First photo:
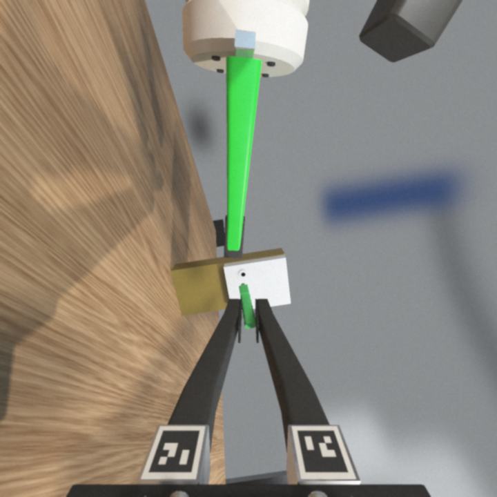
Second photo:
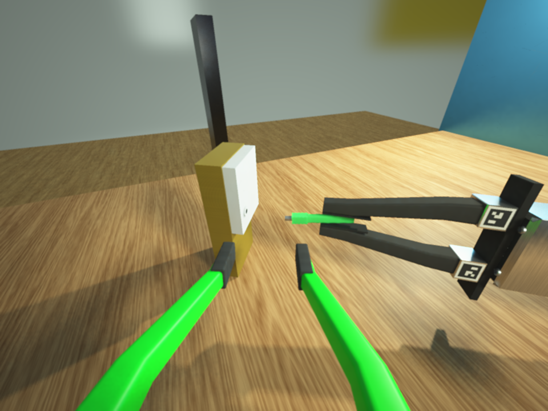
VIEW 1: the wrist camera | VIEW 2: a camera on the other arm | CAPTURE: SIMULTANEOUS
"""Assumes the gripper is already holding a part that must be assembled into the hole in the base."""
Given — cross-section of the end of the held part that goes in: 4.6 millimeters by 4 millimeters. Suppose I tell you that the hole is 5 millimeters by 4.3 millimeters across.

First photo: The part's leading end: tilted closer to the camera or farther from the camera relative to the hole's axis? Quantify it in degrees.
closer, 4°
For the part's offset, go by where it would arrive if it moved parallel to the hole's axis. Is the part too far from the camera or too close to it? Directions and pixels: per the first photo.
Too close to the camera, by 4.5 mm.
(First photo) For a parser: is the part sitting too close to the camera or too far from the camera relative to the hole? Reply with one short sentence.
It is too close to the camera.
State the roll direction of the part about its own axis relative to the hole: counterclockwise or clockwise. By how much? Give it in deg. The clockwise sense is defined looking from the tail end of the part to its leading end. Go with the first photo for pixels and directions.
Can't tell exactly from this view: somewhere between 28° clockwise and 27° counterclockwise. I'd look again from closer, or from another side.
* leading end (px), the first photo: [243, 284]
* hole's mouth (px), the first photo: [243, 274]
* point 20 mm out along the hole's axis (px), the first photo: [243, 282]
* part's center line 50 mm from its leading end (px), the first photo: [249, 321]
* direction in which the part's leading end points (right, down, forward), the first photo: [-0.11, -0.35, 0.93]
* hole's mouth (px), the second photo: [246, 211]
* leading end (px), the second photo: [285, 218]
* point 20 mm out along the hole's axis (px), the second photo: [269, 213]
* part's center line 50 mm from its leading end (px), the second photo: [348, 218]
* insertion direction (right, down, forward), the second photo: [-0.98, -0.10, 0.16]
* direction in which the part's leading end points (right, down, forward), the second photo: [-0.99, 0.01, 0.12]
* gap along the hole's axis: 34.2 mm
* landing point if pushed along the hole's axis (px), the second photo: [244, 214]
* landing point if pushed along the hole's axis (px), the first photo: [242, 270]
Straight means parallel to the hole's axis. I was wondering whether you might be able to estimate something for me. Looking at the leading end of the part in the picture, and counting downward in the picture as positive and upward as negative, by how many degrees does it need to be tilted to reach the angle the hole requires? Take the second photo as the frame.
-6°
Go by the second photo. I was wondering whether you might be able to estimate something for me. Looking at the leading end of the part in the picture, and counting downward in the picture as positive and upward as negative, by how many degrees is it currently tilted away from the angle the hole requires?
+6°
